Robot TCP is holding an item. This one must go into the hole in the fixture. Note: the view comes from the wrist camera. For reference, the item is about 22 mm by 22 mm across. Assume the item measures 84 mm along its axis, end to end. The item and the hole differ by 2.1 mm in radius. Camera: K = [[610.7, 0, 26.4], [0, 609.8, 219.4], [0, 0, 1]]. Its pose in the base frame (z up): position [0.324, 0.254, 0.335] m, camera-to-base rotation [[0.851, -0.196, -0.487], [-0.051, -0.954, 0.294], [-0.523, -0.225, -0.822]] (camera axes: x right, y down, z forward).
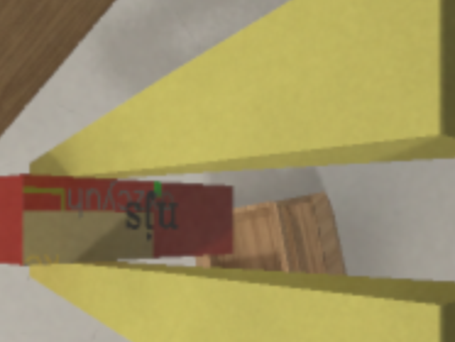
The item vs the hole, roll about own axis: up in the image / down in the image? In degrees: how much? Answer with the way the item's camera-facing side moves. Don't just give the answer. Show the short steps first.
Across its tip, its midline runs from (204, 186) to (204, 252)
Matched to the hole, that would run from (198, 188) to (211, 252)
So it's rolled about 14° down in the image
So: down, 14°
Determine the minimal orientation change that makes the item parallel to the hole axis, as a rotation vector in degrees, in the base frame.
[-8, 23, 0]
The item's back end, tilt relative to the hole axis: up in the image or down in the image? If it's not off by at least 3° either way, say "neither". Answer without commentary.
down
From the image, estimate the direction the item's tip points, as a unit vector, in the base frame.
[0.39, 0.14, -0.91]
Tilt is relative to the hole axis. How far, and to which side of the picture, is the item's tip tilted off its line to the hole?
22° to the right
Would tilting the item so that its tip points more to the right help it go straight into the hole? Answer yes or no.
no
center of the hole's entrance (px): (241, 244)
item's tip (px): (204, 219)
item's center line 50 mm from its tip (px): (94, 219)
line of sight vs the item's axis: 37°
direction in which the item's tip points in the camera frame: [0.80, 0.00, 0.60]
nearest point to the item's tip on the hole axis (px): (210, 218)
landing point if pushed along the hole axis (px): (237, 245)
